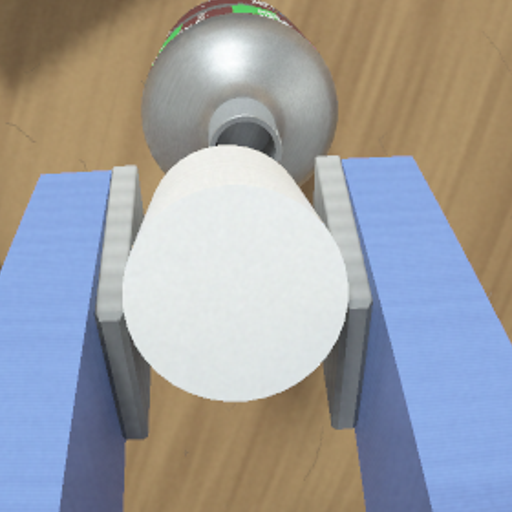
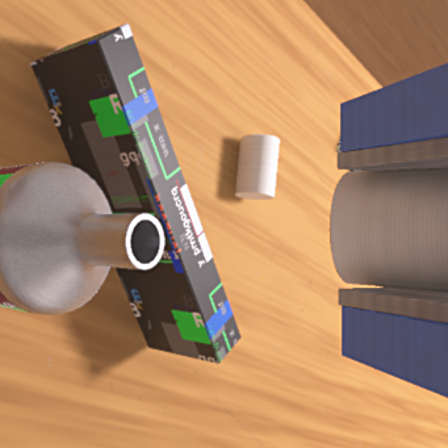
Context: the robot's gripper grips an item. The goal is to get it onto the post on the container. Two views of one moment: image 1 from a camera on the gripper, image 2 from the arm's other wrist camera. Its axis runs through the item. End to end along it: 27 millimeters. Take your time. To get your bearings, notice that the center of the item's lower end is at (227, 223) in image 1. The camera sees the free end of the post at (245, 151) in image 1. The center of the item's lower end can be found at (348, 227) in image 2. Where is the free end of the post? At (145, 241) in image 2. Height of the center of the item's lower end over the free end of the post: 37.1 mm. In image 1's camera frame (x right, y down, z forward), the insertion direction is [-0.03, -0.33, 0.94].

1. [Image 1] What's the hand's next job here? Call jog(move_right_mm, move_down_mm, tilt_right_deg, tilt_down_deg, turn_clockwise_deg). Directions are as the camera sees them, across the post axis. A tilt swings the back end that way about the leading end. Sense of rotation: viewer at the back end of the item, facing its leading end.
jog(3.2, 1.9, 0, 8, 0)
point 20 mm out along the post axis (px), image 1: (251, 191)
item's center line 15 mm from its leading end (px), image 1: (231, 258)
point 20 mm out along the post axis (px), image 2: (236, 244)
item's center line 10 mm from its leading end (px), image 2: (429, 229)
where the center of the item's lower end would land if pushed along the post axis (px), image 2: (152, 225)
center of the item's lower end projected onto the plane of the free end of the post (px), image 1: (223, 139)

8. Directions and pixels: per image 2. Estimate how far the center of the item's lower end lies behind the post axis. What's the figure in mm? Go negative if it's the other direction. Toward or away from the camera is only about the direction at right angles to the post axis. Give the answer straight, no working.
1.9

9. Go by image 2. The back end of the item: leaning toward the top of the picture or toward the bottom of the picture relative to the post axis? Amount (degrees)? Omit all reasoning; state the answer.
1° down
